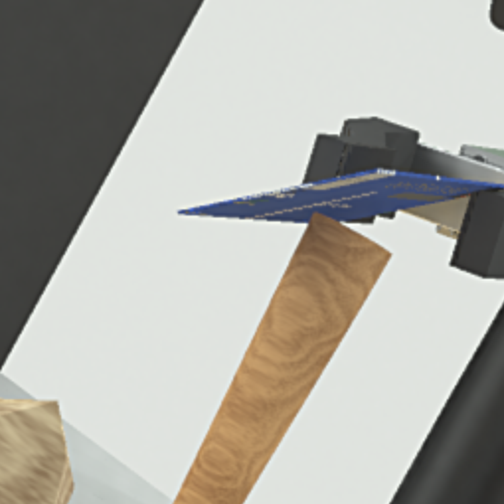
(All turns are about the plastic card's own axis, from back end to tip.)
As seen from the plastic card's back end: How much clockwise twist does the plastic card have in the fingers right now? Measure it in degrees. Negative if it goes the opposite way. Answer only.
29
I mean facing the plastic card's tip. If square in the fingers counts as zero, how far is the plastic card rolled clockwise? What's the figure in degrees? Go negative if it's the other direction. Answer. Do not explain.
-29
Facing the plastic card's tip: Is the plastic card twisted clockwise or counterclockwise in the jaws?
Counterclockwise
